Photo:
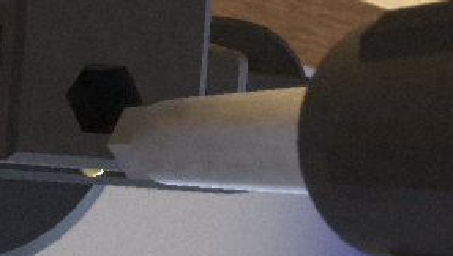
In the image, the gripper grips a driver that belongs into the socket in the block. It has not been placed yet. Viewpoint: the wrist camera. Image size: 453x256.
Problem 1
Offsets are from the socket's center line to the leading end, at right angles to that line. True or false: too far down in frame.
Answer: True
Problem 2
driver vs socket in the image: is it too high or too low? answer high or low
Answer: low
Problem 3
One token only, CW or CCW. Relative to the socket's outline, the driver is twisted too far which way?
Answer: CCW
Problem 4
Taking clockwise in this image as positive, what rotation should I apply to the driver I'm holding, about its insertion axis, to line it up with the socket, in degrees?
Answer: +7°
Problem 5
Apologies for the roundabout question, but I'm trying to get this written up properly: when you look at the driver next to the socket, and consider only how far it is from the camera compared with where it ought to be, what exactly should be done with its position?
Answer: Move it closer to the camera
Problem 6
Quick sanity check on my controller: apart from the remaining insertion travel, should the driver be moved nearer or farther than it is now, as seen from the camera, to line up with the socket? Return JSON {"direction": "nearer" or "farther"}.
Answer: {"direction": "nearer"}
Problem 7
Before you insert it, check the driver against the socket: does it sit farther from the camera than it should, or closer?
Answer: Farther
